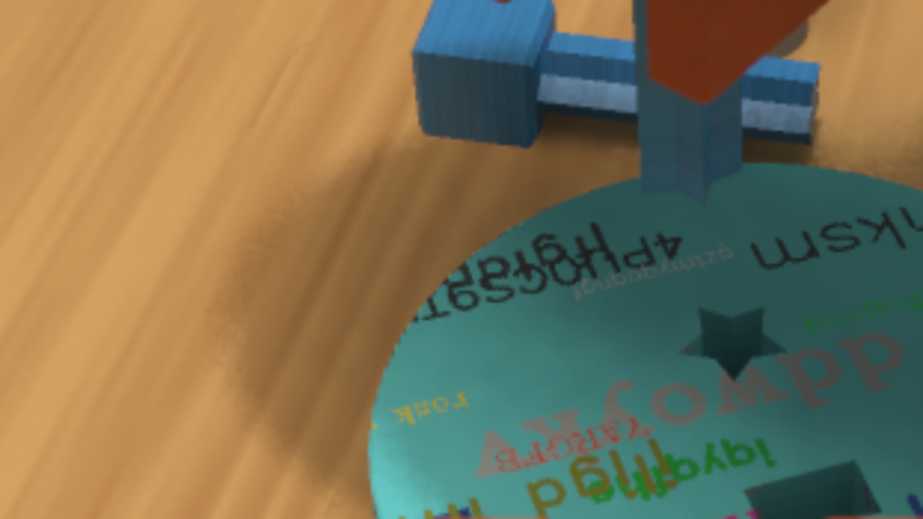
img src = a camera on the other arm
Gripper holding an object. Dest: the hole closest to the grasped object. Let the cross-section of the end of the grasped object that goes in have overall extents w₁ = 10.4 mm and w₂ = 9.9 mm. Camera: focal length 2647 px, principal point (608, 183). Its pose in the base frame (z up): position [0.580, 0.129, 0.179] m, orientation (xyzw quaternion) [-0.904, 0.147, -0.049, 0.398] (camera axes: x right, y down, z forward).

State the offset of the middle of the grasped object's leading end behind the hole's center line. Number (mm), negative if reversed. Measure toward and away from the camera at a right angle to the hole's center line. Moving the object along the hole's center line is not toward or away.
-5

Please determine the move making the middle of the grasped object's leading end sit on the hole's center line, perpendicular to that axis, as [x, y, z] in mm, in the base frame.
[6.0, 3.1, 0.0]

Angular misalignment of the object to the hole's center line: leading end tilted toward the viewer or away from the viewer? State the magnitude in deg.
away, 0.3°

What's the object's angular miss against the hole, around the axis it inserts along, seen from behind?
16.9 degrees counterclockwise

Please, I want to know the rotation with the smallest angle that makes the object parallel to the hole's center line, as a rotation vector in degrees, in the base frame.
[0, 1, 0]

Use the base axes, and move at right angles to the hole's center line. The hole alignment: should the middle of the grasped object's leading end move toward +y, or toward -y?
+y

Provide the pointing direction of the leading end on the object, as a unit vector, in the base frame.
[0.02, 0.00, -1.00]
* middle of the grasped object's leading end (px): (686, 171)
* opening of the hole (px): (732, 339)
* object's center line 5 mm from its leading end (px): (685, 133)
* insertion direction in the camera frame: [0.03, 0.73, 0.68]
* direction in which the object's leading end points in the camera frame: [0.04, 0.73, 0.68]
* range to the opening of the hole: 28.4 cm
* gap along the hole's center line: 29 mm
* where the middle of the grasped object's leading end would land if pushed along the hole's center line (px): (688, 373)
